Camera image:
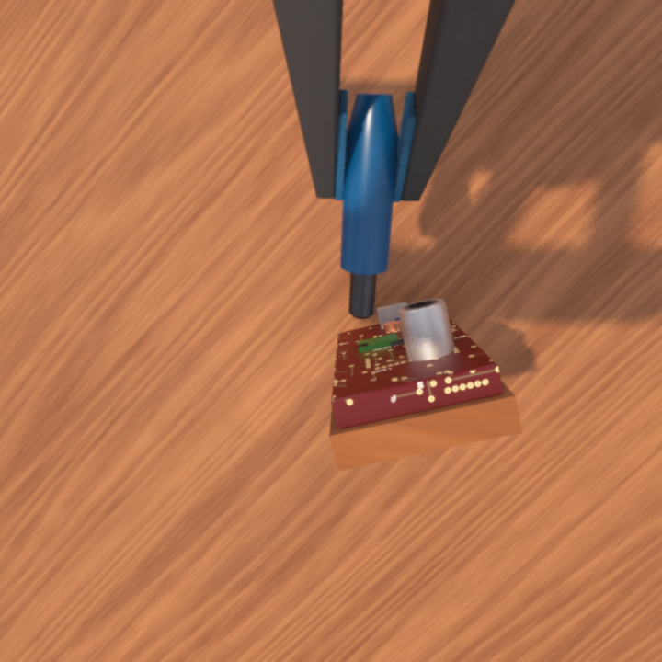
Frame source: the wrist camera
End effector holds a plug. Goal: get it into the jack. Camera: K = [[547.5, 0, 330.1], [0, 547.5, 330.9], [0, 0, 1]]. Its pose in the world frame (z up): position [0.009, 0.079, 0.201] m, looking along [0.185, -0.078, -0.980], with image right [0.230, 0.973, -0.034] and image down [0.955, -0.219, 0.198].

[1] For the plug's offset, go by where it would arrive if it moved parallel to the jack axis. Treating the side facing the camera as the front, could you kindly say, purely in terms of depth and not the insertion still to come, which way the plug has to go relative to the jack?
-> Toward the back
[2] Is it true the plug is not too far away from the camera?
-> Yes
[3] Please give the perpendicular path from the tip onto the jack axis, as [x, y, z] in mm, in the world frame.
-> [-0.1, 14.0, -12.0]
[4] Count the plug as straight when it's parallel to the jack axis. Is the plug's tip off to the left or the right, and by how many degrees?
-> The left, 16°
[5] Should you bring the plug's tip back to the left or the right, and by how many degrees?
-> The right, 16°
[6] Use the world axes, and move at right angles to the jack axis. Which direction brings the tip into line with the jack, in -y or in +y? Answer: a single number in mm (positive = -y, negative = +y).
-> -14
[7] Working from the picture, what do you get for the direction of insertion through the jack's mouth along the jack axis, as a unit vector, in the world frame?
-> [1.00, 0.01, 0.00]
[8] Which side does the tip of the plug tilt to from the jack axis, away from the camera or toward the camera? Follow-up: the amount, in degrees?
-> 14 deg away
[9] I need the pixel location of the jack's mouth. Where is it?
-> x=420, y=304
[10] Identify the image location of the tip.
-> x=361, y=315
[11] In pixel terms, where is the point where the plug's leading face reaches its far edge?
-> x=361, y=311
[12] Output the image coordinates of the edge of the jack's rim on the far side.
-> x=419, y=302
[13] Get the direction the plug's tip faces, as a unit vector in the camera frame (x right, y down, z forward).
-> [-0.03, 0.90, 0.43]
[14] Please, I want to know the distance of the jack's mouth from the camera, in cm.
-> 13.1 cm
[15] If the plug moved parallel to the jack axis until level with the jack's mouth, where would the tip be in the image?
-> x=364, y=327
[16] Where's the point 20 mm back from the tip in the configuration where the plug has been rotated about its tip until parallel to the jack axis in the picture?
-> x=339, y=223
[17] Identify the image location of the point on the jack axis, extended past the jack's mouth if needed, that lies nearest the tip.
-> x=418, y=293
